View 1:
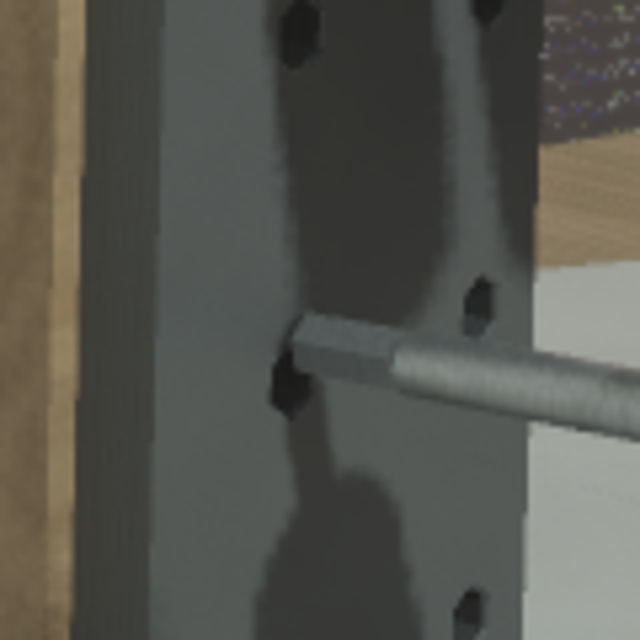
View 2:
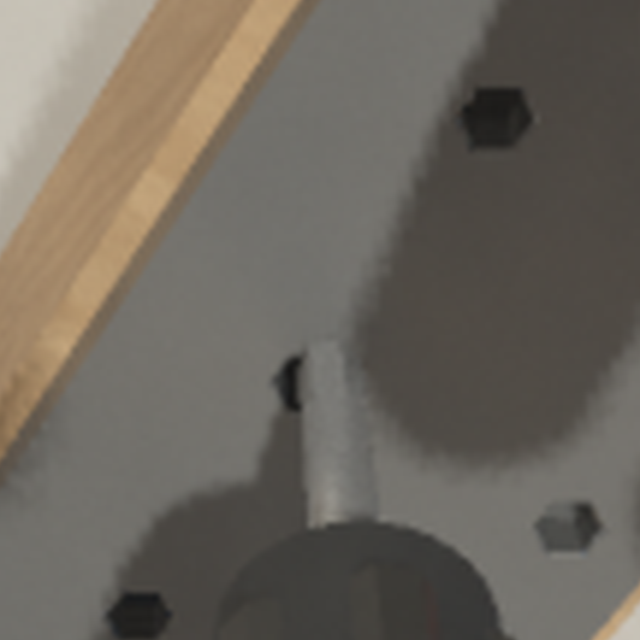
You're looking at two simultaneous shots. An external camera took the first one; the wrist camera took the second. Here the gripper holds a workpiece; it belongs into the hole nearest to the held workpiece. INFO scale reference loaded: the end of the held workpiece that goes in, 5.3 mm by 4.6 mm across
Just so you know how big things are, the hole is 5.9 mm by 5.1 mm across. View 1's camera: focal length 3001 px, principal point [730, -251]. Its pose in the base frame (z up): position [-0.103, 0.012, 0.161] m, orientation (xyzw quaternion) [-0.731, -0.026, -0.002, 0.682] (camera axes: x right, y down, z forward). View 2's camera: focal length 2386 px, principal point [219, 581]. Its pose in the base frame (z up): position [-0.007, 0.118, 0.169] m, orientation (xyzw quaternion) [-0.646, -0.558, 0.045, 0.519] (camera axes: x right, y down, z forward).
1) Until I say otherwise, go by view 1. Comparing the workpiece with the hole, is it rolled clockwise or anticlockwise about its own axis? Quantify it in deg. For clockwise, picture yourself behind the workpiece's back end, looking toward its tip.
14° anticlockwise
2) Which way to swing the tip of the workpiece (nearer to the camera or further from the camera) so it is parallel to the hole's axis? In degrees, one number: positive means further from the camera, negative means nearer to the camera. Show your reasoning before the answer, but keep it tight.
If it were straight, the workpiece would be seen about 55° from end-on
It's seen about 56° from end-on
Its back end leans 56 - 55 = 1° further from the camera, so its tip points nearer to the camera
Answer: 1
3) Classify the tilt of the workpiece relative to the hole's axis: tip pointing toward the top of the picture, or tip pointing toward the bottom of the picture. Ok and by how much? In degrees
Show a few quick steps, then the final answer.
Tip at [306, 341]
20 mm back along its center line: [521, 383]
If it were straight, that would be at [519, 384]
The difference has a component of 1.5 px toward the top of the picture
At about 13.44 px/mm, that's 1.5 / 13.44 = 0.1 mm
Its back end leans asin(0.1 / 20) = 0° that way
Answer: 0°
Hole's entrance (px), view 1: [293, 380]
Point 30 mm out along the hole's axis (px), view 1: [616, 447]
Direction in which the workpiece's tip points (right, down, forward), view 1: [-0.89, -0.07, 0.46]
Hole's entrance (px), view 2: [307, 385]
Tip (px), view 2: [329, 363]
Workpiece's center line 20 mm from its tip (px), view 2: [341, 483]
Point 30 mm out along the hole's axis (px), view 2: [314, 571]
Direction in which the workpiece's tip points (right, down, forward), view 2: [0.00, -0.54, 0.84]
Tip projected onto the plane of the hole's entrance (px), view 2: [329, 357]
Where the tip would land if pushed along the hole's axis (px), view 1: [295, 339]
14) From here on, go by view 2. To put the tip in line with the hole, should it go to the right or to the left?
Left
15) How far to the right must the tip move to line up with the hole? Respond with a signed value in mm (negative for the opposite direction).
-2.0
